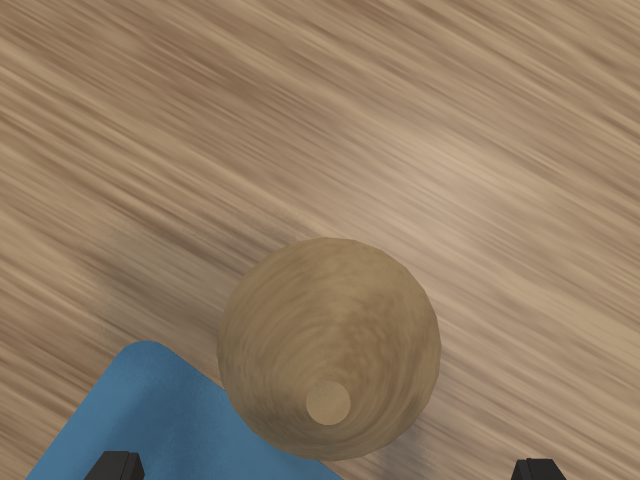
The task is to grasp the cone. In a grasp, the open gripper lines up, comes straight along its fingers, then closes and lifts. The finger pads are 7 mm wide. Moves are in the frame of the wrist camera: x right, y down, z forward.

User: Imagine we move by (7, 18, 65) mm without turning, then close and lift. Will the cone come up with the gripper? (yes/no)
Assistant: no

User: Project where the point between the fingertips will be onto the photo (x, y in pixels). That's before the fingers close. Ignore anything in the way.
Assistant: (348, 439)

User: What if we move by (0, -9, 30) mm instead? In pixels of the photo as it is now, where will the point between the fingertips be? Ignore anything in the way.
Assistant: (325, 381)

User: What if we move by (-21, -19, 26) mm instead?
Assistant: (236, 341)

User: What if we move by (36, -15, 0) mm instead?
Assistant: (518, 385)

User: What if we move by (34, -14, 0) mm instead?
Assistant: (507, 390)

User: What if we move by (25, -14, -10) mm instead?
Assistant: (470, 405)

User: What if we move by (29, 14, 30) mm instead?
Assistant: (444, 474)
